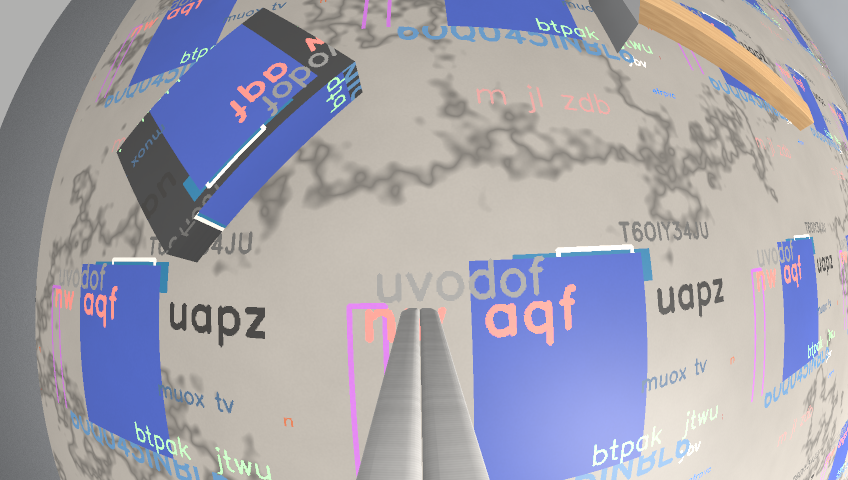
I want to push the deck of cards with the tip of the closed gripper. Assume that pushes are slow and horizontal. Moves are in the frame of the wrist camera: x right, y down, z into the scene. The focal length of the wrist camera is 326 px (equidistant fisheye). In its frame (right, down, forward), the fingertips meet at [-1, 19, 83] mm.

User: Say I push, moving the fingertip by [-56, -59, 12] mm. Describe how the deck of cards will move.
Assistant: It slides, and turns counterclockwise by about 5° (seen from above).
